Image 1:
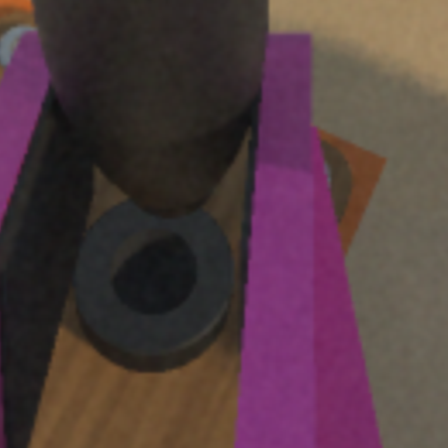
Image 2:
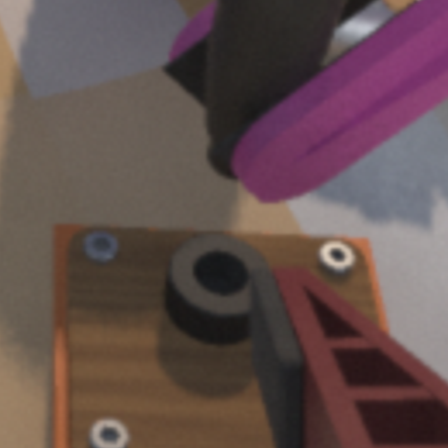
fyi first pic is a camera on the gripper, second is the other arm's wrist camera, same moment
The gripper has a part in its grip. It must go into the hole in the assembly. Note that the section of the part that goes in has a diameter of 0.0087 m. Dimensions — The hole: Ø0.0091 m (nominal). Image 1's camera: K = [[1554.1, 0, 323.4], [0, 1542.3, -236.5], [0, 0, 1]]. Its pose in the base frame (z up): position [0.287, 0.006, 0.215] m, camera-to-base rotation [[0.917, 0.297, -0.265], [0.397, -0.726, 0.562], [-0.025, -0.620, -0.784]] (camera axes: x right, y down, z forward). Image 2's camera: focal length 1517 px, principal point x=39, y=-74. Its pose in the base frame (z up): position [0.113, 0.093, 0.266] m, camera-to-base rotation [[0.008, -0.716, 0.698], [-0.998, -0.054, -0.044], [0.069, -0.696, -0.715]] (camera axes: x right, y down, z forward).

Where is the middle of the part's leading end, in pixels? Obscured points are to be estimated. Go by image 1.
x=171, y=173
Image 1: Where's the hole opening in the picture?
x=154, y=271
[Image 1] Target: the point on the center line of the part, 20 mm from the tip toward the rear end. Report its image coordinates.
x=161, y=87
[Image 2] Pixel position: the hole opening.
x=221, y=272
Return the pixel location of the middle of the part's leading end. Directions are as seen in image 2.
x=234, y=159
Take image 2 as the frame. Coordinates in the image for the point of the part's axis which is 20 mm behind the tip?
x=260, y=66
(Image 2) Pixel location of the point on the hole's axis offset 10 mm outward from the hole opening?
x=230, y=231
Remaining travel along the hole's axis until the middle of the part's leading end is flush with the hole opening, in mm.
25.5 mm
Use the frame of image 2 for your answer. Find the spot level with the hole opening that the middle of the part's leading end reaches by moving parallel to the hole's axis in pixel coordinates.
x=210, y=268
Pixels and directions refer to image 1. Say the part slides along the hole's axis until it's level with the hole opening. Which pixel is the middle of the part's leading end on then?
x=167, y=260
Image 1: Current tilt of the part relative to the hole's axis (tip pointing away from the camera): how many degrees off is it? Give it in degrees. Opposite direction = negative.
1
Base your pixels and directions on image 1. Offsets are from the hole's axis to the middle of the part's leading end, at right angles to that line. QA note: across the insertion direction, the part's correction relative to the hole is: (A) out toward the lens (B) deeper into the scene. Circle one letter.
A
